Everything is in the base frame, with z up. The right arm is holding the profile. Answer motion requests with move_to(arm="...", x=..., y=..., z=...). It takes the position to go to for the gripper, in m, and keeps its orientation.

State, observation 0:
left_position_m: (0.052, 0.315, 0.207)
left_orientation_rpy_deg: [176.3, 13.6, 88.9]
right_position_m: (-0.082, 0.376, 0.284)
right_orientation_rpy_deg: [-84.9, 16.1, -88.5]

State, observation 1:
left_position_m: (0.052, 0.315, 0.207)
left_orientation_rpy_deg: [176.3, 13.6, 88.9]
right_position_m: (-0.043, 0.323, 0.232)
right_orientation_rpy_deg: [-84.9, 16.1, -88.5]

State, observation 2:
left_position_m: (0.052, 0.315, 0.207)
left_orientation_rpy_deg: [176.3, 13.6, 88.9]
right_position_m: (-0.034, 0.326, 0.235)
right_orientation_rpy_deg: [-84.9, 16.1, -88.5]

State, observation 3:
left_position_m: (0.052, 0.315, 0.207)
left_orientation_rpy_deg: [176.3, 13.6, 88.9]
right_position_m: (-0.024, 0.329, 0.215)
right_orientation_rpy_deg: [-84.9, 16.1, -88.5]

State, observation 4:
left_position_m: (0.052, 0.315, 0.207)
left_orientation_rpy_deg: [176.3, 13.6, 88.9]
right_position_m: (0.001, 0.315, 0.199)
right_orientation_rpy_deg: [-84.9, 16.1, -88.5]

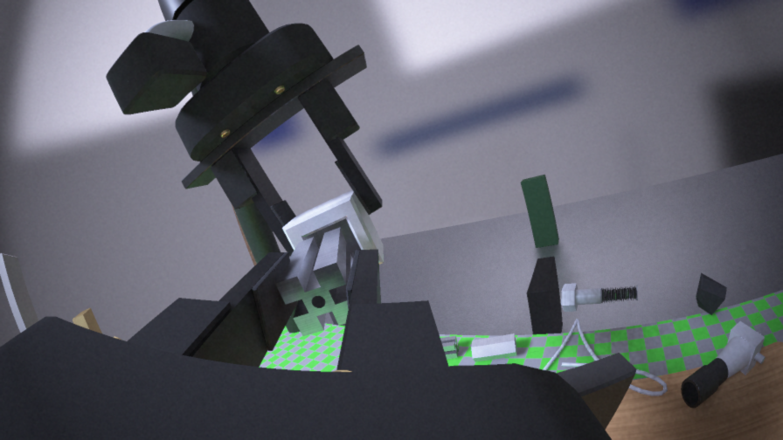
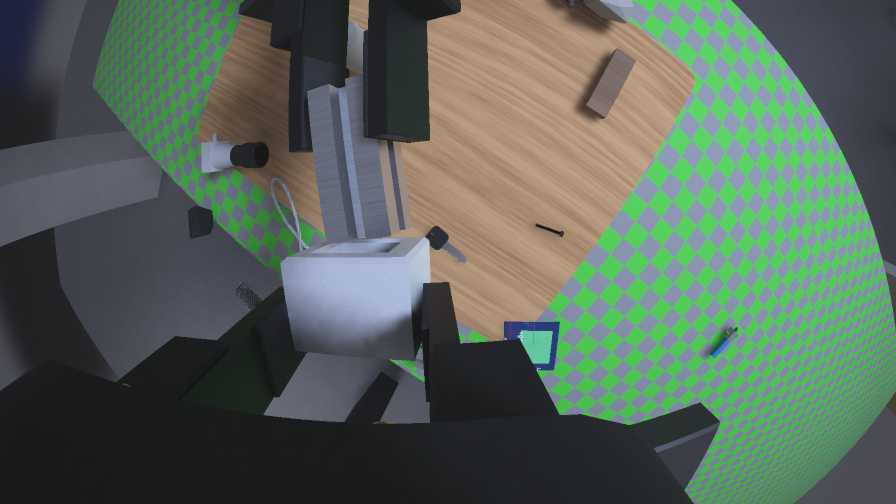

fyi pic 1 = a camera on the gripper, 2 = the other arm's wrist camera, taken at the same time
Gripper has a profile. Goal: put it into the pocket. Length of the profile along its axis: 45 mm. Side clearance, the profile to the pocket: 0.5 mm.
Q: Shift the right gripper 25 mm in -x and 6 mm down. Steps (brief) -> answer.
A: Now at (0.001, 0.315, 0.199)
Move by (-0.025, 0.000, -0.006)
x: 0.001 - 0.025 = -0.024
y: 0.315 + 0.000 = 0.315
z: 0.199 - 0.006 = 0.193
So: move_to(arm="right", x=-0.024, y=0.315, z=0.193)
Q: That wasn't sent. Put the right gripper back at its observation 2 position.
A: move_to(arm="right", x=-0.034, y=0.326, z=0.235)
